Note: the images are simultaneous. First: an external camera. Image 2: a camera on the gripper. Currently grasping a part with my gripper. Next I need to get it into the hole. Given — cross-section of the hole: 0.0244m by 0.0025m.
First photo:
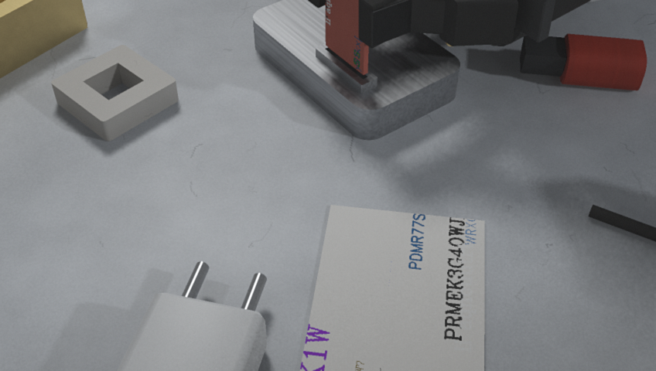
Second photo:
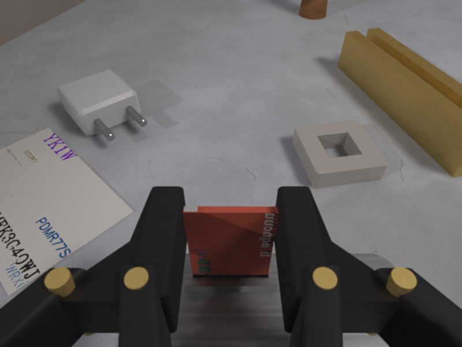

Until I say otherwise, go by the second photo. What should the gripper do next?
It's lined up and straight, so slide it straight in.
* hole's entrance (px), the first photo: (345, 62)
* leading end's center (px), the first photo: (346, 59)
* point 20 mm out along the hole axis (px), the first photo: (347, 18)
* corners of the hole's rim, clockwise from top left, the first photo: (324, 48), (329, 46), (368, 76), (362, 79)
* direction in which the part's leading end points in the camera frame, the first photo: [0.00, 0.71, 0.71]
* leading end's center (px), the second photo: (230, 271)
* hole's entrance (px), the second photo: (230, 274)
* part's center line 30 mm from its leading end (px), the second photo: (230, 213)
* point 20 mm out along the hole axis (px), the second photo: (230, 240)
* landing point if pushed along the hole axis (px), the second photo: (230, 274)
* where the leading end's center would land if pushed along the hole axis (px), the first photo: (346, 62)
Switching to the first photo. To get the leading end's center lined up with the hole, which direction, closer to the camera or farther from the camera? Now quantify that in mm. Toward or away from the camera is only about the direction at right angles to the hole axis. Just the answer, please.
farther, 0.1 mm
